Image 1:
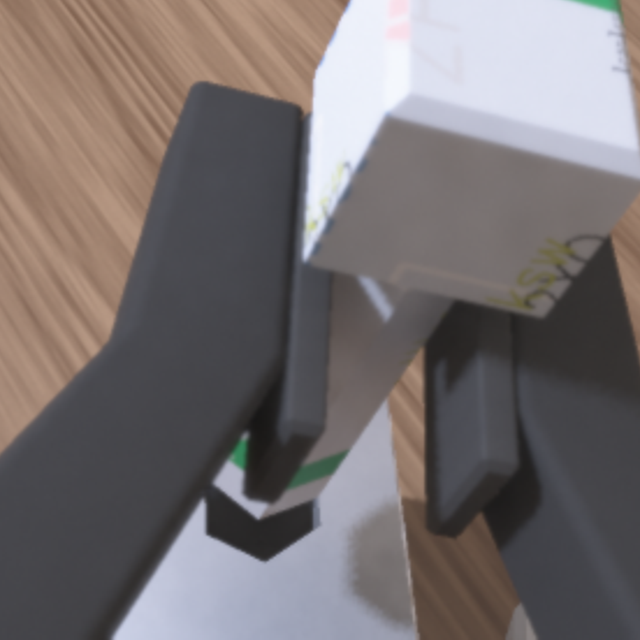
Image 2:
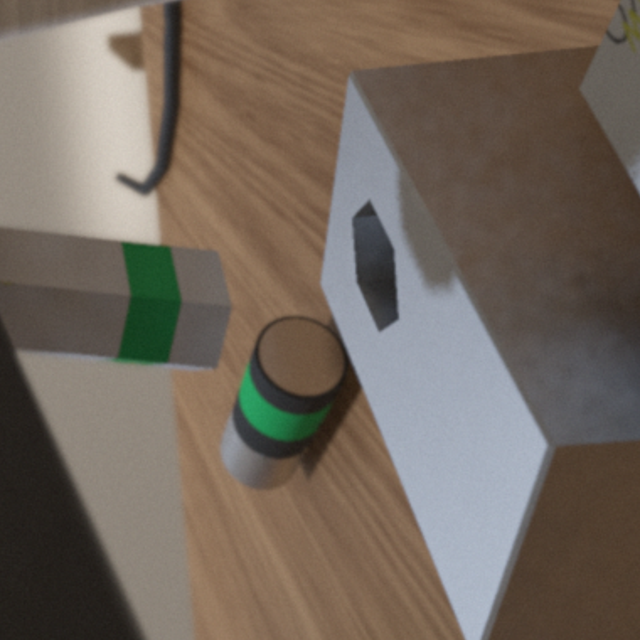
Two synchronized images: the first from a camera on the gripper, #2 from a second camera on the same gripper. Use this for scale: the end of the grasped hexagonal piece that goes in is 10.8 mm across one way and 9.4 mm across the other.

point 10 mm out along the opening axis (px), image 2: (252, 276)
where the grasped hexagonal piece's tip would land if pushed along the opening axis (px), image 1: (264, 535)
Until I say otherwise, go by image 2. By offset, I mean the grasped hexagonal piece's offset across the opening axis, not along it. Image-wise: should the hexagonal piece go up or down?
Up
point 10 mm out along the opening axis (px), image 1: (261, 443)
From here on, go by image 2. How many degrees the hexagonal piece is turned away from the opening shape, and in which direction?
7° clockwise
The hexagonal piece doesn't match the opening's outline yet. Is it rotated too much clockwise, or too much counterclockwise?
It's rotated too much clockwise.
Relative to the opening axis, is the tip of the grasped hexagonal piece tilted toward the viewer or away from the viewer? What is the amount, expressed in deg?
away, 13 degrees
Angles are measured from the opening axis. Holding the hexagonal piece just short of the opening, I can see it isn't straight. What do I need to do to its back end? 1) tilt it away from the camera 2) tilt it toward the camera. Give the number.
1
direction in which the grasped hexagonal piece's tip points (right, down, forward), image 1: [-0.33, 0.68, 0.66]
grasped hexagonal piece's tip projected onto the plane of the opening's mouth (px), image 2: (388, 296)
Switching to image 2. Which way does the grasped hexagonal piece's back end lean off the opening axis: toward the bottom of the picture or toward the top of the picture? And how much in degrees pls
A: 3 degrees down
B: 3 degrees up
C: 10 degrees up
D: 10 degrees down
C
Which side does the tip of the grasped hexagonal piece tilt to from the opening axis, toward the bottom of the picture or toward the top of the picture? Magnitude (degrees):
down, 10 degrees
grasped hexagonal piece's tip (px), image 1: (263, 454)
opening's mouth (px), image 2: (374, 266)
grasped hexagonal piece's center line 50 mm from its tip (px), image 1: (516, 37)
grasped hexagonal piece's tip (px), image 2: (204, 311)
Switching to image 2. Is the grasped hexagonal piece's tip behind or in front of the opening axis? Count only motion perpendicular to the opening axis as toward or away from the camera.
in front
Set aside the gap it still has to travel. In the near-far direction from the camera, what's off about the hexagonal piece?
It's too near the camera.
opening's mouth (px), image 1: (261, 498)
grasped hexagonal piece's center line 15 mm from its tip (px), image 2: (27, 292)
